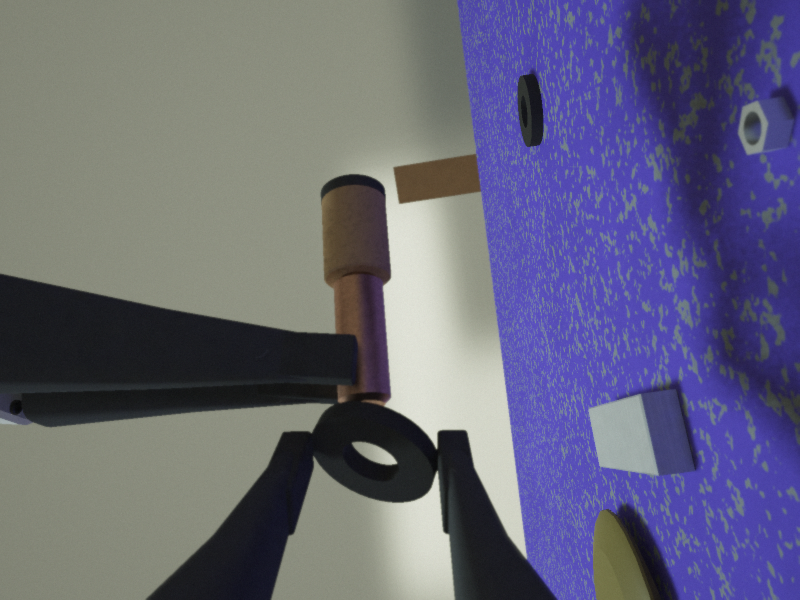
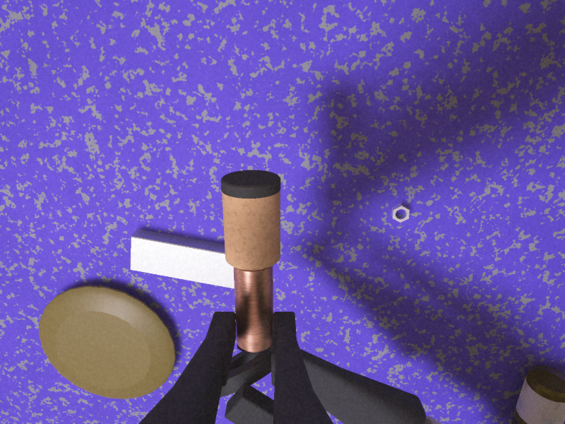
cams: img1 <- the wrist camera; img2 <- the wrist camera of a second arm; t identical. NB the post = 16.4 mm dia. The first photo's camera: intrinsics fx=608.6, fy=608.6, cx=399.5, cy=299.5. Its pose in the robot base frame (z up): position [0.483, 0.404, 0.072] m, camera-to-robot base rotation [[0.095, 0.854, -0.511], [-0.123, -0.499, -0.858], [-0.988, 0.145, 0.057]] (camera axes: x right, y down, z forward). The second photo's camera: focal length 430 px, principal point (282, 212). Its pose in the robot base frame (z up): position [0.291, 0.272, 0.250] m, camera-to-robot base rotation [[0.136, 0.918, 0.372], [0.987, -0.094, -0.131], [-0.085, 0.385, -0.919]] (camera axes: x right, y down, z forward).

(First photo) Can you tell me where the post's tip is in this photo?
(365, 405)
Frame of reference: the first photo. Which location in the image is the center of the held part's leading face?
(377, 445)
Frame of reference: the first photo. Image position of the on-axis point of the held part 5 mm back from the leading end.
(372, 458)
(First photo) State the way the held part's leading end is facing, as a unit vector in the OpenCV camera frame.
[0.31, -0.61, 0.73]
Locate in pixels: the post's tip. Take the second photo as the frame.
(255, 343)
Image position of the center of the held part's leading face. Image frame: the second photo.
(243, 359)
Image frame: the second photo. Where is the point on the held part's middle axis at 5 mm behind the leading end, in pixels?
(248, 369)
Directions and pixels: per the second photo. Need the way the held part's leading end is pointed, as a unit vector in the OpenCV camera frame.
[-0.45, -0.89, 0.05]
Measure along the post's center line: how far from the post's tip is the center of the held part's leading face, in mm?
11 mm
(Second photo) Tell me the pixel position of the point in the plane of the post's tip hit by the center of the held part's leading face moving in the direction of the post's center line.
(242, 339)
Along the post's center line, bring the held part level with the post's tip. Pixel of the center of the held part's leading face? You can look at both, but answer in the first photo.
(375, 409)
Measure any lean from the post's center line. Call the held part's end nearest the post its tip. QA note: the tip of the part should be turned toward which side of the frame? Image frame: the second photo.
Right
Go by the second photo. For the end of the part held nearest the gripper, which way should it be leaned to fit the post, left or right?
left
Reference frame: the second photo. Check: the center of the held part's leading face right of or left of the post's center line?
Left
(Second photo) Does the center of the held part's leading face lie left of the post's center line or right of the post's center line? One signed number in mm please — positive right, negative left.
-6
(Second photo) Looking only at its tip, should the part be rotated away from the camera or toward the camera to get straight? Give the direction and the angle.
Toward the camera, 26°
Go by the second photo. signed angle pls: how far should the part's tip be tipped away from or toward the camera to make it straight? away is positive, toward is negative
-26°
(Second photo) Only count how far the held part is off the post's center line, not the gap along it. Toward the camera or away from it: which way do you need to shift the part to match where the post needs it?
Toward
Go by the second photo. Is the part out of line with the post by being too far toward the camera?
No
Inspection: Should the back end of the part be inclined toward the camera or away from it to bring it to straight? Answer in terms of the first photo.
The back end should be inclined 28° away from the camera.
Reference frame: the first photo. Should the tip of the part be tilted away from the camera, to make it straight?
No
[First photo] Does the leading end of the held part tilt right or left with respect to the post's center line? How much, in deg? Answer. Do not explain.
Right, 23 deg
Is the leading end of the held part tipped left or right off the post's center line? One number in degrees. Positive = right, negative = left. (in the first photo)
23
